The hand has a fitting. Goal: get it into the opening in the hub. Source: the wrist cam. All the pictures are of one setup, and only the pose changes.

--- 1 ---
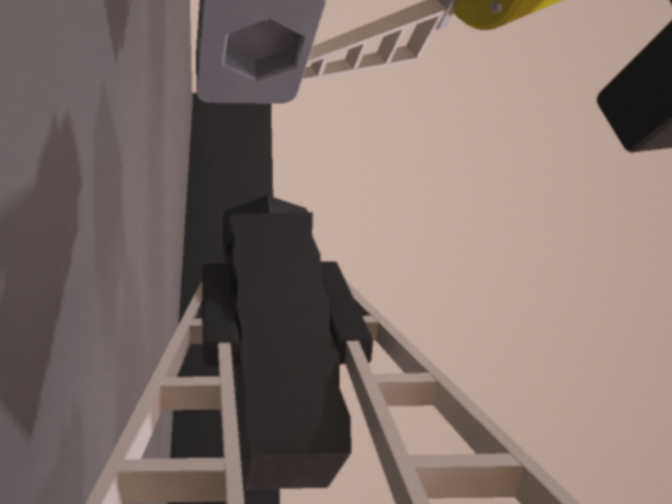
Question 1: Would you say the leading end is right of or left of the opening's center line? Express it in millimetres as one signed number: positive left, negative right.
4.5
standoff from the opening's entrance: 67.9 mm

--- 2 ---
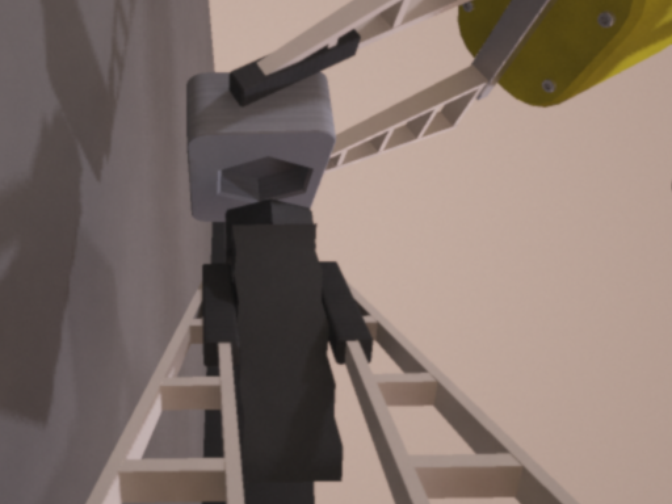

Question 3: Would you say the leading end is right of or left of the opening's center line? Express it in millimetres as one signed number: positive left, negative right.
0.0
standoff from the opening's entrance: 11.8 mm

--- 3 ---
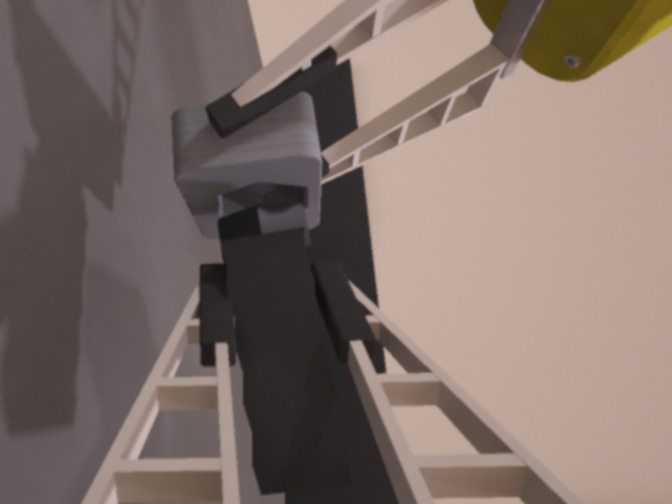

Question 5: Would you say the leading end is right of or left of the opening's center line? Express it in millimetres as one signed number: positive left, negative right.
0.6
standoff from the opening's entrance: 6.7 mm

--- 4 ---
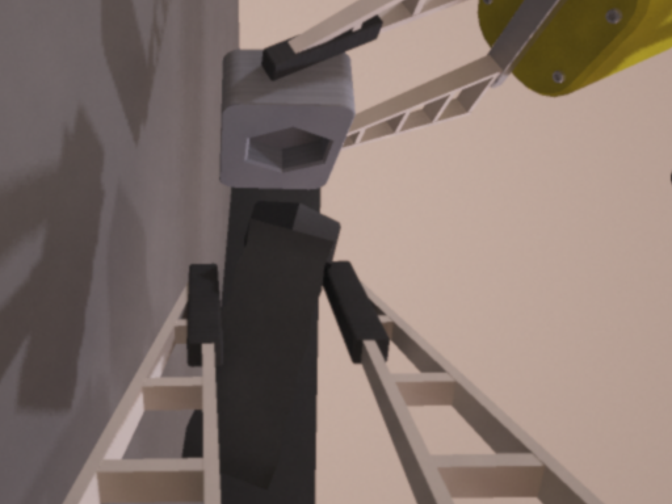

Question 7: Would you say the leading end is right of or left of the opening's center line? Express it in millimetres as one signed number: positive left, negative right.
-2.3
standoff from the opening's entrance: 30.3 mm

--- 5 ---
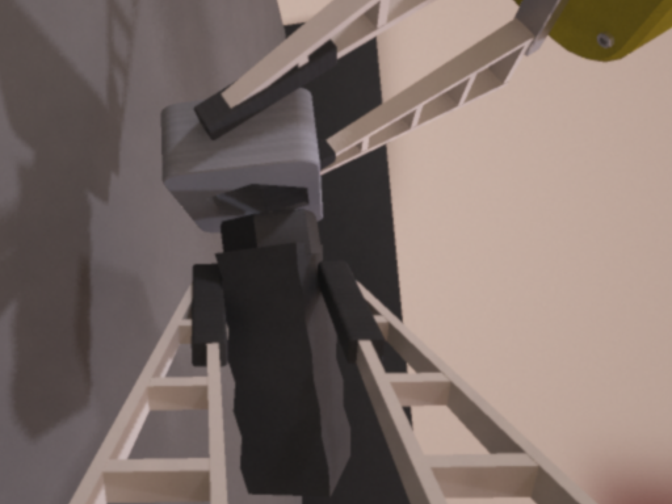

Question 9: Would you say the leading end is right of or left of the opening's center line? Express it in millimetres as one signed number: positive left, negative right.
-2.1
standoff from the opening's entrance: 4.4 mm

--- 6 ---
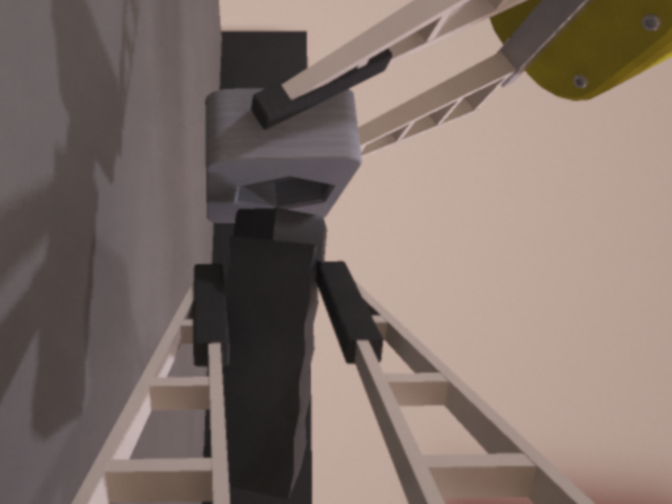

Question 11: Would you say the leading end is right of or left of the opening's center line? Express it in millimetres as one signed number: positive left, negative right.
0.3
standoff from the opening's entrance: 7.4 mm

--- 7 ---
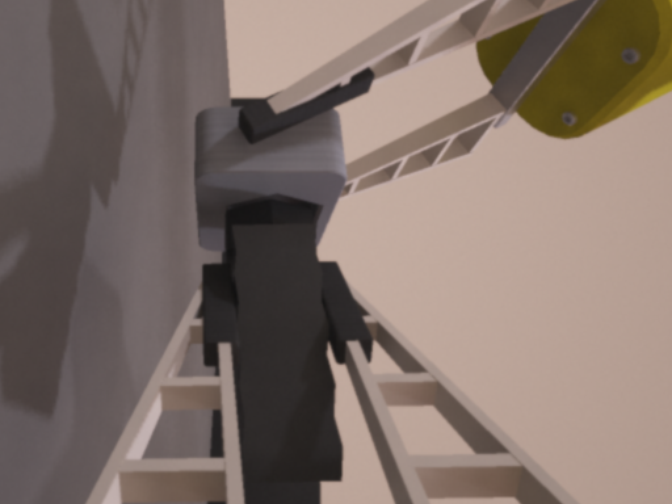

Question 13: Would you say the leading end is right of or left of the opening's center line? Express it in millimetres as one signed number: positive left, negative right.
1.8
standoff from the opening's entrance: 1.2 mm
